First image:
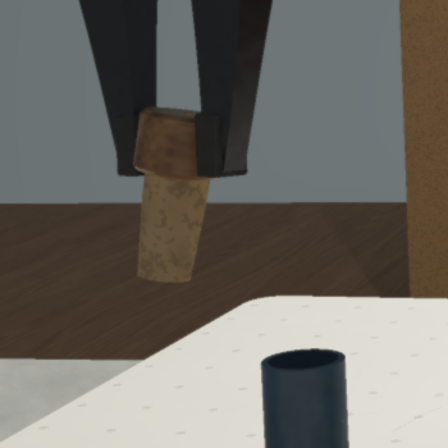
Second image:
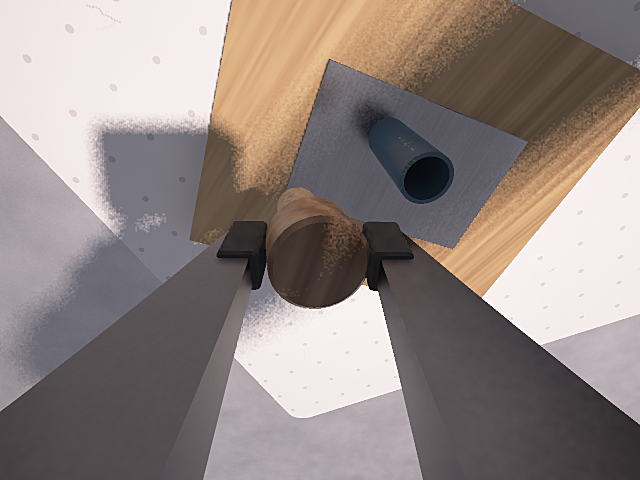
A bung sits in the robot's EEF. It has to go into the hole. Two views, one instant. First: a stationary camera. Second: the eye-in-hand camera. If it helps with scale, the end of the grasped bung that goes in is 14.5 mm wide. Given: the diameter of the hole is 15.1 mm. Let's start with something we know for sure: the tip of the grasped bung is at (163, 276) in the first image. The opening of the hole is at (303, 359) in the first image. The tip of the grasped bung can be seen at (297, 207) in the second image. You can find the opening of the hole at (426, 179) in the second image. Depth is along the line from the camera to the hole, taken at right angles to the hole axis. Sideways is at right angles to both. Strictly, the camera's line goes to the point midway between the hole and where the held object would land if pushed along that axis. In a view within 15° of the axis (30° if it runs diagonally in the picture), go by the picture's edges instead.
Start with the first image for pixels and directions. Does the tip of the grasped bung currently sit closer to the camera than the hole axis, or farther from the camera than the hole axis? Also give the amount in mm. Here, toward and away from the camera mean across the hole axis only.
32 mm farther
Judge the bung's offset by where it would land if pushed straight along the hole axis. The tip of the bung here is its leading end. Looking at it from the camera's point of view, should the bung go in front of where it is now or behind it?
front
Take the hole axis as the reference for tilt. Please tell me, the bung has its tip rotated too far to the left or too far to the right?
Too far to the left.
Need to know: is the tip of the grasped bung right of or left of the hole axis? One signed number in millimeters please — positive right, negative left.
-29
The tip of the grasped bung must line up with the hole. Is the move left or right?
Right
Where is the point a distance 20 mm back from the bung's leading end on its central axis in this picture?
(175, 191)
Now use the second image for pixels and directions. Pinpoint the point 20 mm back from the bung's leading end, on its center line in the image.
(307, 232)
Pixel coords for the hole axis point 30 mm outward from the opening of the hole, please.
(467, 221)
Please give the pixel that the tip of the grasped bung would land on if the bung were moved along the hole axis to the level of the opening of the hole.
(296, 188)
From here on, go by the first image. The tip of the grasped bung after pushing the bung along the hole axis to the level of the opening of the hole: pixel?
(167, 335)
